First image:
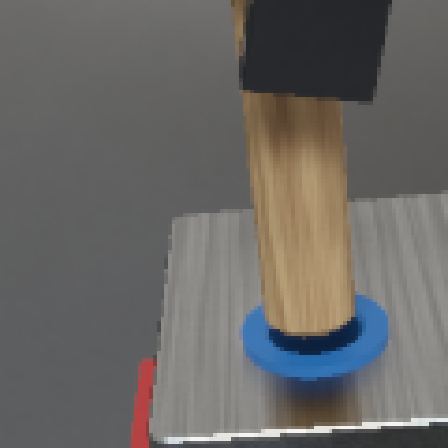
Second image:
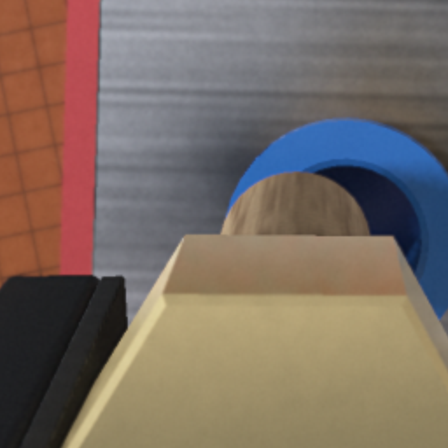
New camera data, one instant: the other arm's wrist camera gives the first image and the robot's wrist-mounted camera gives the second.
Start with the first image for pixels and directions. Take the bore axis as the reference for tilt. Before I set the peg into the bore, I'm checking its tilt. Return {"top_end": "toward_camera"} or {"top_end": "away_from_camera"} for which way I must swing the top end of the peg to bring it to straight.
{"top_end": "toward_camera"}

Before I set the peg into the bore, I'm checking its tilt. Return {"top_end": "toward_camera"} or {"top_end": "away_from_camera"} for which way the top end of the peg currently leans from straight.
{"top_end": "away_from_camera"}

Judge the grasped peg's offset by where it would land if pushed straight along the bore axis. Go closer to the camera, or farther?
Farther.

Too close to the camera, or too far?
Too close.
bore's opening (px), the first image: (314, 326)
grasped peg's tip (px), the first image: (310, 320)
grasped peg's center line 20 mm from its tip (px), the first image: (300, 206)
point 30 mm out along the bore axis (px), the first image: (302, 163)
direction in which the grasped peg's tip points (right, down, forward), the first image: [0.10, 0.89, 0.44]
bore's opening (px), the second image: (344, 242)
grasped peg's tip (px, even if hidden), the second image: (295, 243)
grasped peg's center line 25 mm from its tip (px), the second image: (291, 302)
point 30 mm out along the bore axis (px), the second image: (321, 315)
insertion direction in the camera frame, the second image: [0.00, 0.01, 1.00]
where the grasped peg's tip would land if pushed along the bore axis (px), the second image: (299, 235)
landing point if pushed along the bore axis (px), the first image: (312, 341)

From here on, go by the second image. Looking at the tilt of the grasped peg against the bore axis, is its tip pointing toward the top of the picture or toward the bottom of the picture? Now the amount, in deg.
0°

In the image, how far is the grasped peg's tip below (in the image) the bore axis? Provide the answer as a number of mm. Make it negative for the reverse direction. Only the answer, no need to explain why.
-0.7

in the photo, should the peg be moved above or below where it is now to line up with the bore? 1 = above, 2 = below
2
